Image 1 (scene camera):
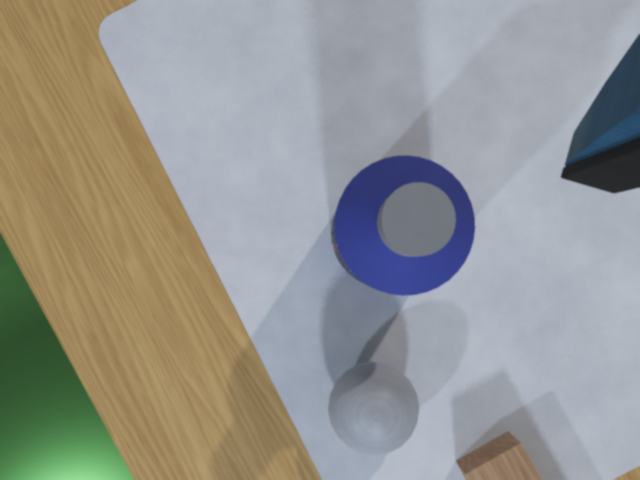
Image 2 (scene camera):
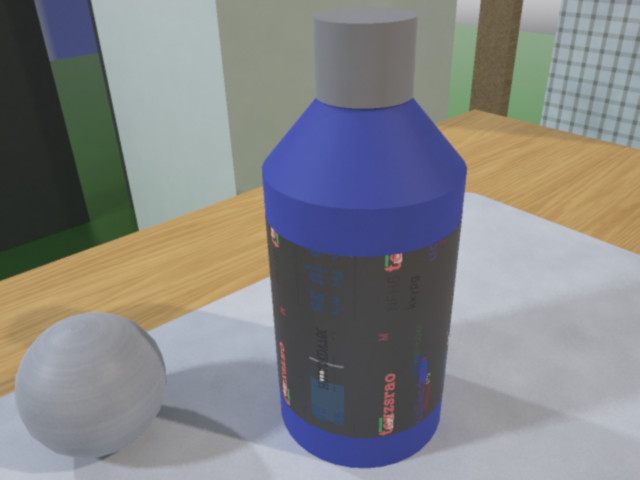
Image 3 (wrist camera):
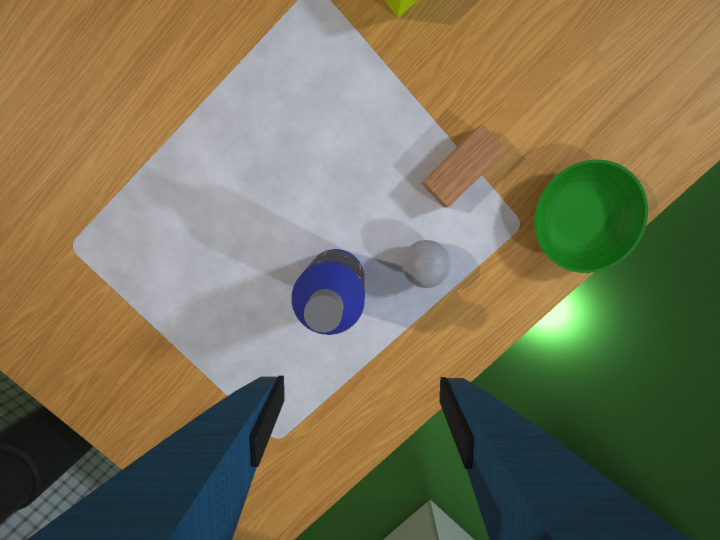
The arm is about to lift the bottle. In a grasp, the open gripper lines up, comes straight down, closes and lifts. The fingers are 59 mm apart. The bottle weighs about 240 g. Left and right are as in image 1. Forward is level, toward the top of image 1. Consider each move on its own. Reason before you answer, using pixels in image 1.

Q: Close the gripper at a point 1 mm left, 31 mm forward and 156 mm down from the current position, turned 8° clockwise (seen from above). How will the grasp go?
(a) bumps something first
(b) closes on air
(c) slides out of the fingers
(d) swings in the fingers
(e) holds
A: Open fingertips: (385, 288) and (444, 156)
Their height above the table: 122 mm
Way in: clear.
The fingers overlap it by 20 mm from their tips.
Width at the pads: 27 mm
Once gripped, the pads press on it head-on.
Weight: about 240 g
Center of mass: (394, 229), 1 mm horizontally from the middle of where it's gripped
The pads can hold that.
Answer: e

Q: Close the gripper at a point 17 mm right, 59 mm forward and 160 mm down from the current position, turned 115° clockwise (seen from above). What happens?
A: Open fingertips: (404, 109) and (512, 202)
Their height above the table: 118 mm
Way in: clear.
Between the pads: nothing. They close 14 mm to the side of it.
Answer: The fingers miss it, and close on air.

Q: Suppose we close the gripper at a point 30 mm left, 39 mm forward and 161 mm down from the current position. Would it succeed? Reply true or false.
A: Open fingertips: (323, 271) and (364, 134)
Their height above the table: 117 mm
Way in: clear.
Between the pads: nothing. They close 8 mm to the side of it.
Answer: false
